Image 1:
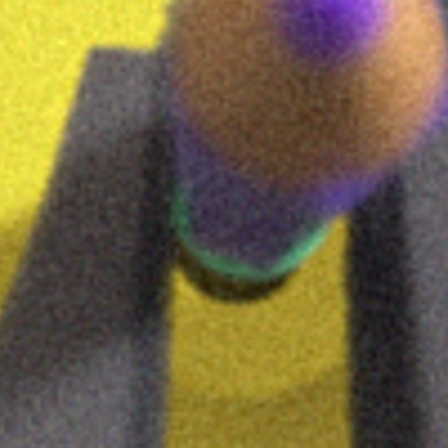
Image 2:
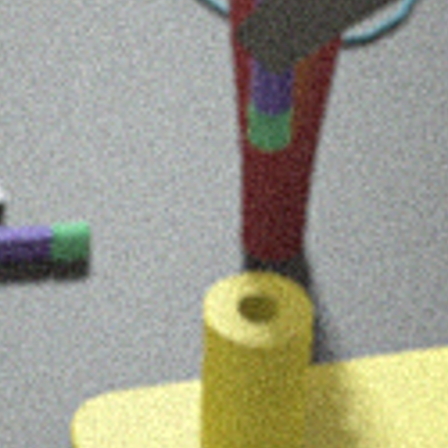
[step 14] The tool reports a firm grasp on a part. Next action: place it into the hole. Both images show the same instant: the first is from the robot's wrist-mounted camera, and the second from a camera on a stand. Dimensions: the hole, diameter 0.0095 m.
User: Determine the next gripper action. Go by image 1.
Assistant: It's lined up and straight, so push it straight in.
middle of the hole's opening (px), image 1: (238, 236)
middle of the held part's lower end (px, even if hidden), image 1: (251, 201)
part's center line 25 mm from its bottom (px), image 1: (263, 173)
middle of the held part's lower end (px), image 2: (268, 140)
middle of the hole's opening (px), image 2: (258, 308)
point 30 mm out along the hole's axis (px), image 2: (265, 197)
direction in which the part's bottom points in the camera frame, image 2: [0.00, 0.78, 0.62]
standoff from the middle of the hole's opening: 44.6 mm
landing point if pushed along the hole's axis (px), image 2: (257, 307)
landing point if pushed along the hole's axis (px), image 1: (239, 234)
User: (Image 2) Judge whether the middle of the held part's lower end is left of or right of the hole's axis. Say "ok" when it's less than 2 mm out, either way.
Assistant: ok
